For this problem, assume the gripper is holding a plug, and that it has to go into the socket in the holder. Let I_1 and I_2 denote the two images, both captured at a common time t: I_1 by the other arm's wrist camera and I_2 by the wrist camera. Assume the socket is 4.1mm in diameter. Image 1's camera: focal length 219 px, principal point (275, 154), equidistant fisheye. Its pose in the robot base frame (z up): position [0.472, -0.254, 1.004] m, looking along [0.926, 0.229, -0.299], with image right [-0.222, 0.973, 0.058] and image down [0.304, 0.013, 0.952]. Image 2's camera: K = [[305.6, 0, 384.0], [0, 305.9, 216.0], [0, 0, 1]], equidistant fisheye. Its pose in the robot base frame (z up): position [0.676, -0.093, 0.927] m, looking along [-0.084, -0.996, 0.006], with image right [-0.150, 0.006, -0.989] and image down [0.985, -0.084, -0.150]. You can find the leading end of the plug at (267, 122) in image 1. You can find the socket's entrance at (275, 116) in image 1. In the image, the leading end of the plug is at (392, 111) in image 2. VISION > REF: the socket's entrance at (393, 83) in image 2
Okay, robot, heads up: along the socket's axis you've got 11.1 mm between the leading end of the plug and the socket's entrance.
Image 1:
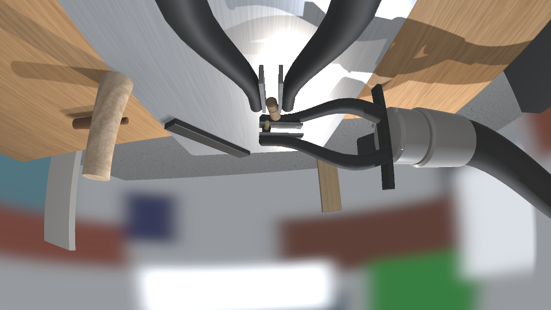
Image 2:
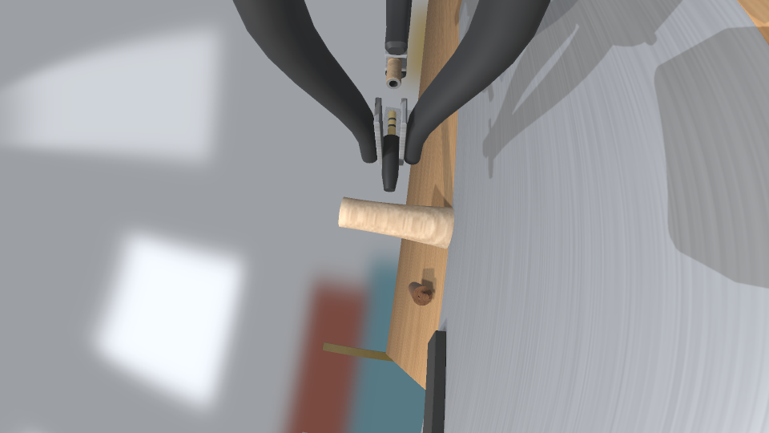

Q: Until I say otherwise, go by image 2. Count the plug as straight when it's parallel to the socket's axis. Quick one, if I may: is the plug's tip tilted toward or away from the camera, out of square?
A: Toward
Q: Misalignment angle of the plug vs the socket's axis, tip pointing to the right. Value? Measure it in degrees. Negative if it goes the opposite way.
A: -0.8
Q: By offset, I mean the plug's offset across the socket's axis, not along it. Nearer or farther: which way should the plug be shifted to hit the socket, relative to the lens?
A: Nearer
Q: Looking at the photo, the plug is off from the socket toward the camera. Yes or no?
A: No
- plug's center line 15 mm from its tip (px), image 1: (266, 128)
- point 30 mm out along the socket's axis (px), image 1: (280, 129)
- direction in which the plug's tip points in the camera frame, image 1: [0.08, -0.20, -0.98]
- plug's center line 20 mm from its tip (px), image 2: (391, 150)
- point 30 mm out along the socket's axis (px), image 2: (390, 131)
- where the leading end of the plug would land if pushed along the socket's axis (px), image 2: (393, 95)
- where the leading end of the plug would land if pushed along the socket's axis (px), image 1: (264, 116)
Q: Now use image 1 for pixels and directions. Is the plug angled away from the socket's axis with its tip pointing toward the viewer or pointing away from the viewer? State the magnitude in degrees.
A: 4.4° toward
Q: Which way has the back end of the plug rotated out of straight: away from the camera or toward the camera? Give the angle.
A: Away from the camera, 4.4°
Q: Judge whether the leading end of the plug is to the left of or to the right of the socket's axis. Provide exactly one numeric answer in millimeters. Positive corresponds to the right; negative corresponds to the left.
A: -7.3
